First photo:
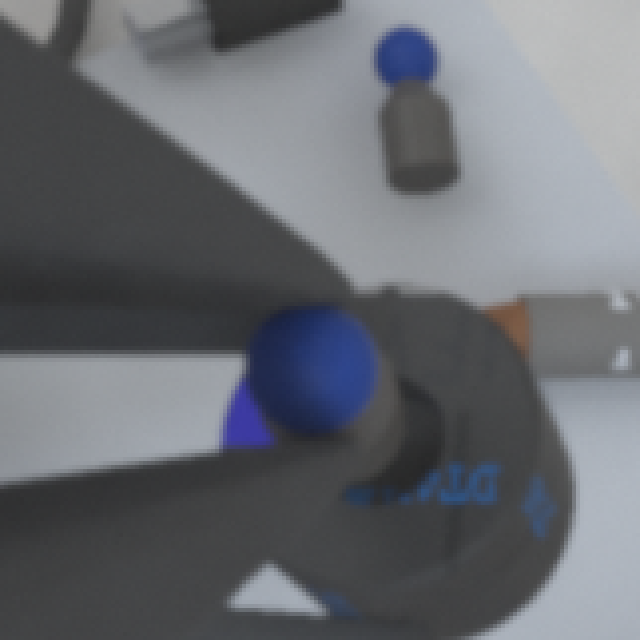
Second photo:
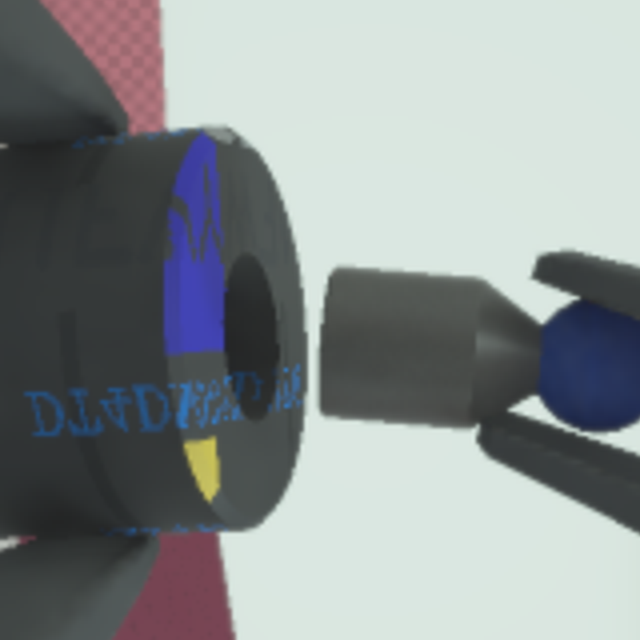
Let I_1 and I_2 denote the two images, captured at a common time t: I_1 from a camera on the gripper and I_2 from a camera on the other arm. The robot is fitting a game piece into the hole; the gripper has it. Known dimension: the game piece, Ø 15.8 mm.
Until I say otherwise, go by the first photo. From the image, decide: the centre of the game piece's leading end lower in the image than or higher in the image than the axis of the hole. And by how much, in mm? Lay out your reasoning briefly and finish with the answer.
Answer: Leading end at (342, 421), hole at (377, 439)
Gap along the axis ≈ 8.8 mm
Pushed straight in, it lands at (361, 445)
Its miss has a component of 5.9 px down in the image
Scale that way ≈ 7.34 px/mm
Offset = 5.9 / 7.34 = 0.8 mm
So: Lower, 0.8 mm

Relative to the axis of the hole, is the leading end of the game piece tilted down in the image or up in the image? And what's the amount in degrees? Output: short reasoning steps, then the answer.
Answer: Leading end at (342, 421)
30 mm back along its center line: (309, 364)
If it were straight, that would be at (262, 323)
The difference has a component of 41.3 px down in the image
At about 8.66 px/mm, that's 41.3 / 8.66 = 4.8 mm
Its rear end leans asin(4.8 / 30) = 9° that way, so its leading end points up in the image
So: Up, 9°
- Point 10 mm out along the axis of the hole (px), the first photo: (355, 411)
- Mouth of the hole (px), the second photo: (252, 337)
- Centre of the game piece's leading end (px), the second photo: (326, 341)
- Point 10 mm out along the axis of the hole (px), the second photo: (342, 331)
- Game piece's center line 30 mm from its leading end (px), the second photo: (617, 366)
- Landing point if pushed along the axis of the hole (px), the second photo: (246, 346)
